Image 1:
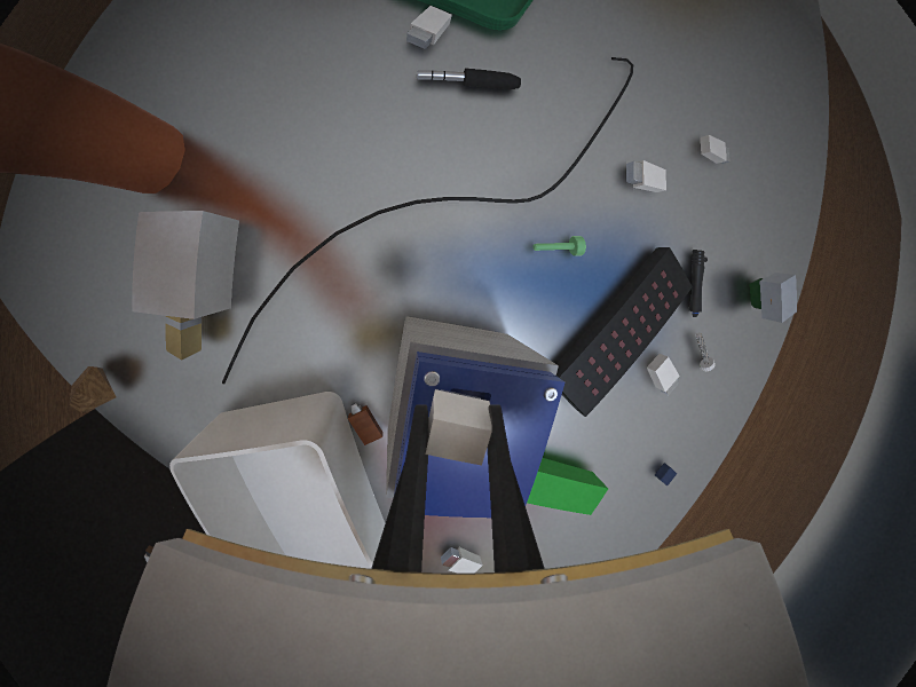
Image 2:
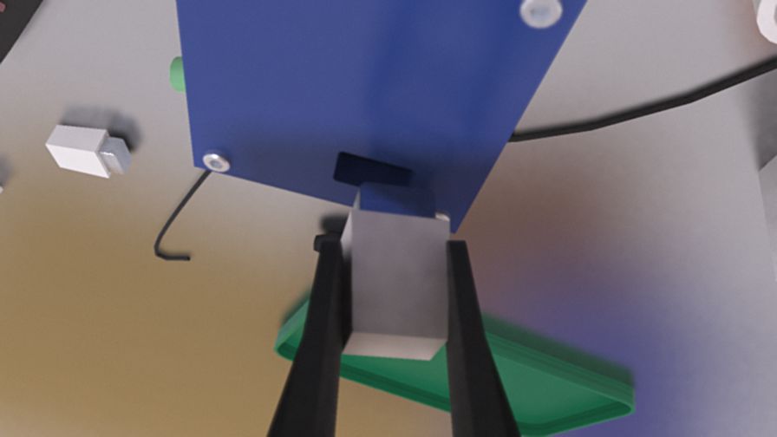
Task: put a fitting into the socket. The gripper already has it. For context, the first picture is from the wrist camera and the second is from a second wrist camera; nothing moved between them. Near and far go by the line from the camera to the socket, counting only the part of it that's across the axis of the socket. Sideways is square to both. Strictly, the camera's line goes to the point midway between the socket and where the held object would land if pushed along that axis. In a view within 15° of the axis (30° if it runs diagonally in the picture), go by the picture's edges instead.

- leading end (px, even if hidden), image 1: (458, 405)
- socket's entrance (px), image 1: (468, 403)
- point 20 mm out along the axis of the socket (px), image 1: (481, 426)
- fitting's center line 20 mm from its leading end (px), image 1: (458, 427)
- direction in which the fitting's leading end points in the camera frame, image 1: [0.00, -0.17, 0.99]
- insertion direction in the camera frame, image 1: [-0.17, -0.21, 0.96]
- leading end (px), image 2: (393, 198)
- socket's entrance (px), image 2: (373, 175)
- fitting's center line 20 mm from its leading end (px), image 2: (393, 290)
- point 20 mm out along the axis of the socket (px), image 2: (353, 261)
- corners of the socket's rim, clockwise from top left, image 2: (338, 150), (417, 170), (405, 199), (332, 180)
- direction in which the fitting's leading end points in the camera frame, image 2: [0.00, -0.86, 0.51]
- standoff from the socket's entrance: 4 mm
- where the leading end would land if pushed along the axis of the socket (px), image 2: (396, 182)
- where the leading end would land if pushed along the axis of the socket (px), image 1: (456, 401)

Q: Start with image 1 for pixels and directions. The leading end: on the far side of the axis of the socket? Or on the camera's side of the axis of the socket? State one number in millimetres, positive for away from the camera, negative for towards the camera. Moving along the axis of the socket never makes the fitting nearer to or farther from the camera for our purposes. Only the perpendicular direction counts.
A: -3

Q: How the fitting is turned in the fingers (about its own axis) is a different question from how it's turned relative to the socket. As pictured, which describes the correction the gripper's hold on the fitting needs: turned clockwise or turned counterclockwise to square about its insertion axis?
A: It needs to be turned counterclockwise.

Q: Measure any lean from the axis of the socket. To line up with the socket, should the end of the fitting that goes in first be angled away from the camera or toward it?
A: toward

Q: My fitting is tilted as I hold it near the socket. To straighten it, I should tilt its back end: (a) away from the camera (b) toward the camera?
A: a

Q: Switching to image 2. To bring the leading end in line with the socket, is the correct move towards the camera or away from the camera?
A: towards

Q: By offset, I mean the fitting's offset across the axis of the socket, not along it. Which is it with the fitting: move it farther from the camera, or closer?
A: Move it closer to the camera, 1 mm.
